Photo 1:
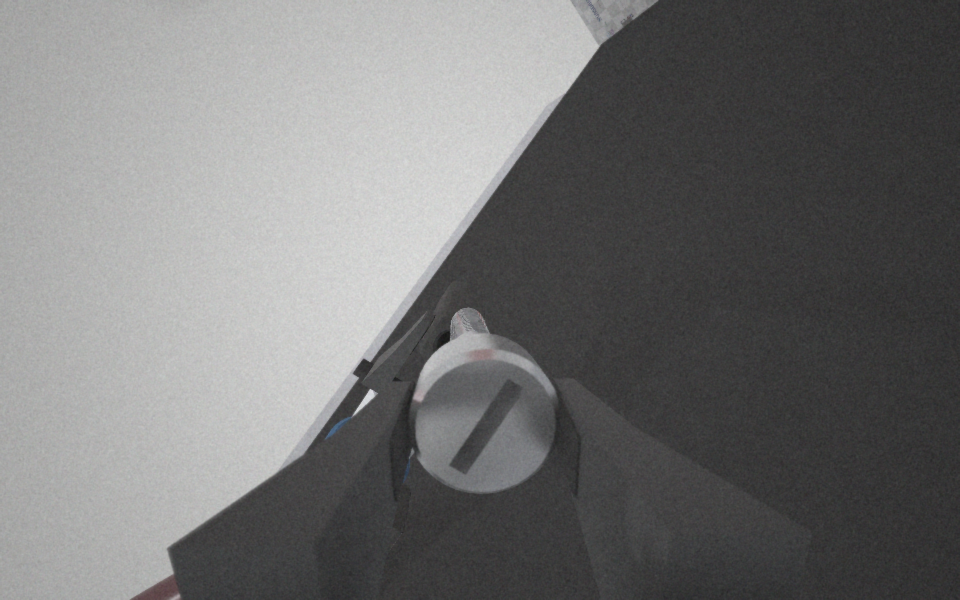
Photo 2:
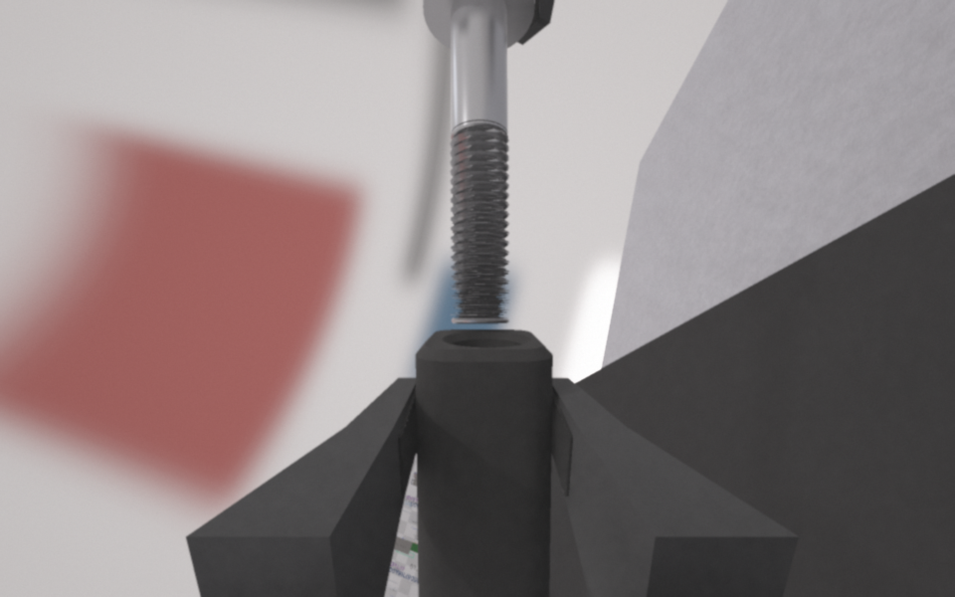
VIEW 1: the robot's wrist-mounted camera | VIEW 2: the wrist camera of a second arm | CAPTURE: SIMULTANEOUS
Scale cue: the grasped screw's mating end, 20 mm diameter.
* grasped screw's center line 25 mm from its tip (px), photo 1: (469, 333)
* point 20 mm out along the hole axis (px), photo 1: (451, 361)
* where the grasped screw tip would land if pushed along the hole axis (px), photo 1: (467, 322)
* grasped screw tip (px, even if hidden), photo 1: (467, 323)
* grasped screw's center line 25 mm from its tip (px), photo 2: (480, 248)
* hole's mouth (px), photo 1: (453, 348)
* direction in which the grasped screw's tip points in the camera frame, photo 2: [0.01, 1.00, -0.04]
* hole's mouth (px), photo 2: (486, 338)
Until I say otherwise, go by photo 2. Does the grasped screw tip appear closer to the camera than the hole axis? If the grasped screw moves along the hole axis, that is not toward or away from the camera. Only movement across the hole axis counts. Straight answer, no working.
no
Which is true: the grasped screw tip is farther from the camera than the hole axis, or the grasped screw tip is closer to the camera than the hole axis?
farther
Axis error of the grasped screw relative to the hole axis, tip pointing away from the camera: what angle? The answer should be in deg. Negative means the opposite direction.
-6
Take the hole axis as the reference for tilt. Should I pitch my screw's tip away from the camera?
Yes.
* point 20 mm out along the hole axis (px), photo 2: (486, 266)
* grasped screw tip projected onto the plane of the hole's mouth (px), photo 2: (480, 328)
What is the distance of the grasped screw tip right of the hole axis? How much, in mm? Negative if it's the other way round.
-1.8
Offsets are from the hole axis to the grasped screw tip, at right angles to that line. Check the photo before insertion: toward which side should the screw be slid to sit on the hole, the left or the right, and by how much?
The right, 1.8 mm
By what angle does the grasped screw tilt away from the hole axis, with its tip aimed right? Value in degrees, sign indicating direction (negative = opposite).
0
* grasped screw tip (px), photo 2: (480, 323)
